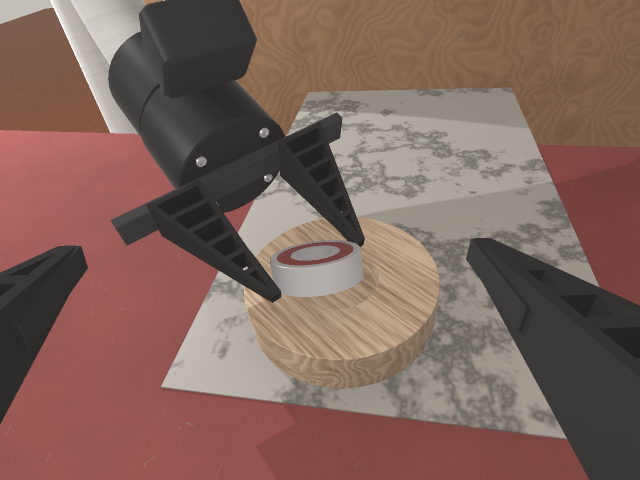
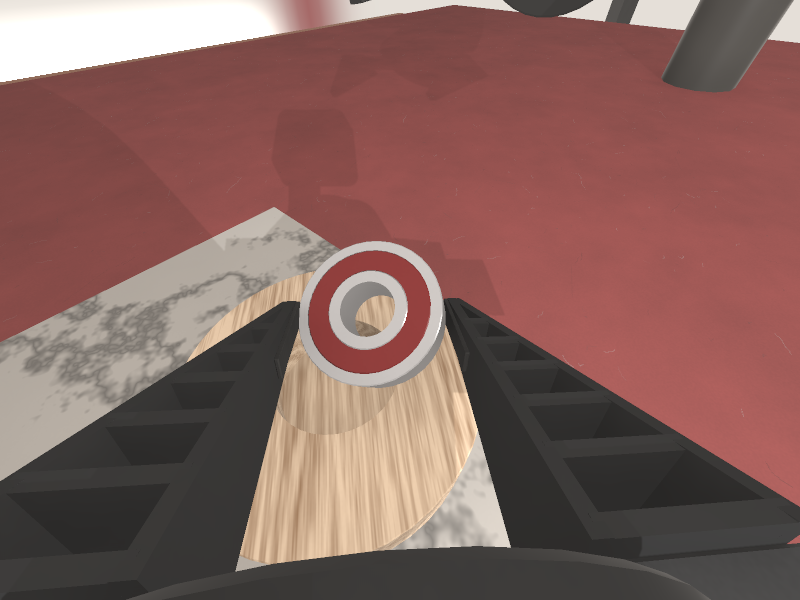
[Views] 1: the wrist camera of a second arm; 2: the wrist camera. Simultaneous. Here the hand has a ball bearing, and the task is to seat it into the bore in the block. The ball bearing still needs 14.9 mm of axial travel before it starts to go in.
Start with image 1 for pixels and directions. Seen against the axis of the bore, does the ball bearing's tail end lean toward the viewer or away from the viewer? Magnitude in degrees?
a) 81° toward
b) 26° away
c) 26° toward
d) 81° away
b

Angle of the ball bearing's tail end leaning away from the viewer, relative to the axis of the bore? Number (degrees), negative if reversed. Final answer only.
26

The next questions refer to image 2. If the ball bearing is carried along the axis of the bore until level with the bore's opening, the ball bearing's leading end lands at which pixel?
(382, 346)

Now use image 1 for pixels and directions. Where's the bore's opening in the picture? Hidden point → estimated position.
(337, 277)

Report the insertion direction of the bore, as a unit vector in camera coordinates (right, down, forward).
[0.09, 0.75, 0.65]

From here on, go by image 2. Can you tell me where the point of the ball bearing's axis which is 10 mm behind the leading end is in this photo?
(369, 310)

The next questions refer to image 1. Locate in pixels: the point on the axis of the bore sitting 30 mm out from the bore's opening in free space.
(333, 230)

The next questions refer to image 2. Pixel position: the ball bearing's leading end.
(379, 319)

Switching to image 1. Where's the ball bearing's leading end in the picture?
(318, 279)

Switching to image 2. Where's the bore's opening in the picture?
(335, 369)

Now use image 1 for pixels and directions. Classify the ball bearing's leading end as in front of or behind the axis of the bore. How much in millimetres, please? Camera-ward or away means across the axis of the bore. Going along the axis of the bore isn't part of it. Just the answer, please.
In front, 14.4 mm

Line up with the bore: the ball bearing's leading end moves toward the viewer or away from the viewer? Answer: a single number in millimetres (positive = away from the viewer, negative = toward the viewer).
14.4

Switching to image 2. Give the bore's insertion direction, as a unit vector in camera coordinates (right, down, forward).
[0.01, 0.66, 0.75]

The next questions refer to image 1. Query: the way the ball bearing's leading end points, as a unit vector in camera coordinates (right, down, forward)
[0.13, 0.96, 0.25]

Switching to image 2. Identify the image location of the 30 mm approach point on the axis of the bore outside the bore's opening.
(315, 310)

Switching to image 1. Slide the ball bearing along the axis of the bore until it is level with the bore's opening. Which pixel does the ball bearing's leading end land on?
(321, 301)
